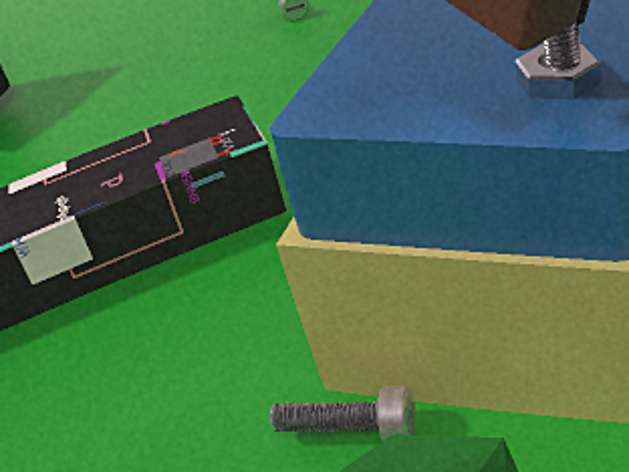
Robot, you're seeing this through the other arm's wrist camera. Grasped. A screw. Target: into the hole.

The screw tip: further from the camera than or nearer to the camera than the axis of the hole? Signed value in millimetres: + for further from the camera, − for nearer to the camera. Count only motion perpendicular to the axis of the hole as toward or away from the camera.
-4
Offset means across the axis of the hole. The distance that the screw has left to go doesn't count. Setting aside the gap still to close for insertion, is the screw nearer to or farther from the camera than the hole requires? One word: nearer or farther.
nearer
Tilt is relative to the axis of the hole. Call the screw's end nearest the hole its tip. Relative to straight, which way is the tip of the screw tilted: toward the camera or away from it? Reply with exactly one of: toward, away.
away
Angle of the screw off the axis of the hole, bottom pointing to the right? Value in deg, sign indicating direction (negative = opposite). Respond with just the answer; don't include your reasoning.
2
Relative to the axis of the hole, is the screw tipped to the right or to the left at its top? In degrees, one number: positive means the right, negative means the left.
-2
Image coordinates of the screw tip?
(563, 62)
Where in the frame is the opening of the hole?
(557, 59)
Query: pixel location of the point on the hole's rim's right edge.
(577, 58)
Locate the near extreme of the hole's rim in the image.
(557, 68)
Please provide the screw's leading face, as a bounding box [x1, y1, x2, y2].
[546, 52, 580, 72]
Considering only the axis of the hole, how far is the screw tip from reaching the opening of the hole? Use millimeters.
2 mm
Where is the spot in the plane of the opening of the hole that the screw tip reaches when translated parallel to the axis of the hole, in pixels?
(564, 73)
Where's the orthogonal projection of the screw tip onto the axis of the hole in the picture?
(556, 48)
